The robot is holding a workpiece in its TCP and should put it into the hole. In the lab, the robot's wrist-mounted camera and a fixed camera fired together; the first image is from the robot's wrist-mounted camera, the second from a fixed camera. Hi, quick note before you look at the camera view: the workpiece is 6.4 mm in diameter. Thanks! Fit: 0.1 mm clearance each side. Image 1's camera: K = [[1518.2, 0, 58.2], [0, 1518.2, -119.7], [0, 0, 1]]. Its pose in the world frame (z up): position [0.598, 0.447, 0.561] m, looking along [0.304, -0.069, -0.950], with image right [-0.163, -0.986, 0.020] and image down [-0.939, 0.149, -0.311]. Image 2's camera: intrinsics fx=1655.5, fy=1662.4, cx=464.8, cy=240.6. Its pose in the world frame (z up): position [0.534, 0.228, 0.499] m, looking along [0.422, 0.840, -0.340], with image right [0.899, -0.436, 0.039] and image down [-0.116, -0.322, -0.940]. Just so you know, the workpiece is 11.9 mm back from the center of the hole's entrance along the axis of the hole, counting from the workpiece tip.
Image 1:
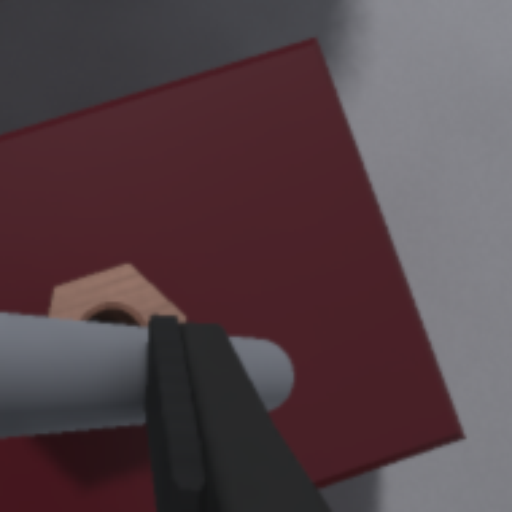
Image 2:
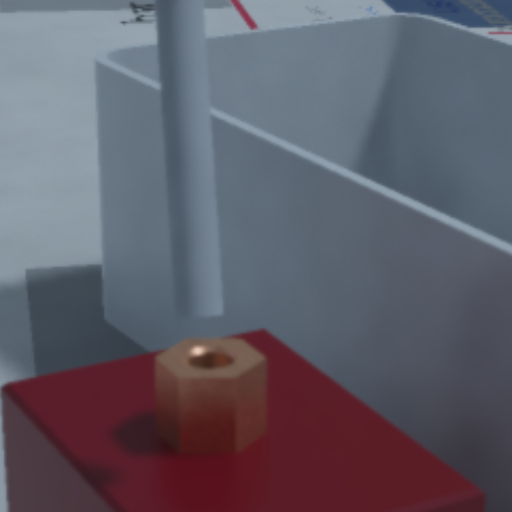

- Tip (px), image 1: (259, 375)
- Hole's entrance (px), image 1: (112, 342)
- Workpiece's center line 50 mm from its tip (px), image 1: (90, 374)
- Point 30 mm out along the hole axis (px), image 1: (132, 333)
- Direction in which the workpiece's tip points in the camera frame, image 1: [0.33, 0.29, 0.90]
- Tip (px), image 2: (199, 316)
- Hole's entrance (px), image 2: (210, 357)
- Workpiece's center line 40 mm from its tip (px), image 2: (180, 14)
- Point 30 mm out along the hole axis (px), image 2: (207, 155)
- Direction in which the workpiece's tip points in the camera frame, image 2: [0.06, 1.00, 0.00]
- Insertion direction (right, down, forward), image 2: [-0.04, 0.94, 0.34]
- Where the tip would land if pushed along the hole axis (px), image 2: (200, 397)
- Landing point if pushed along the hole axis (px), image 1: (241, 375)
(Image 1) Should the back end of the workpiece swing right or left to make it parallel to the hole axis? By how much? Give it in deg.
Right, 20°
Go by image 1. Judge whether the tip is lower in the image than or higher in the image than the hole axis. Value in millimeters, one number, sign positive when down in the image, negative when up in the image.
+3.2
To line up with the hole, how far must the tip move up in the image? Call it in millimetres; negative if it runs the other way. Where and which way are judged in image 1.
+3.2
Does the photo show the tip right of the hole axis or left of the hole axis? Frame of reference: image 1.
Right
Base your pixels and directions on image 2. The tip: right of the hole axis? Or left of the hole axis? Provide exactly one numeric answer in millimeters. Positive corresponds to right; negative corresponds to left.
-1.4
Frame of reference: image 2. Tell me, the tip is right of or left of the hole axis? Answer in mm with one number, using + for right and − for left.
-1.4
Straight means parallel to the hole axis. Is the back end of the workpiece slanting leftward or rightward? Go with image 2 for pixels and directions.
It slants leftward.
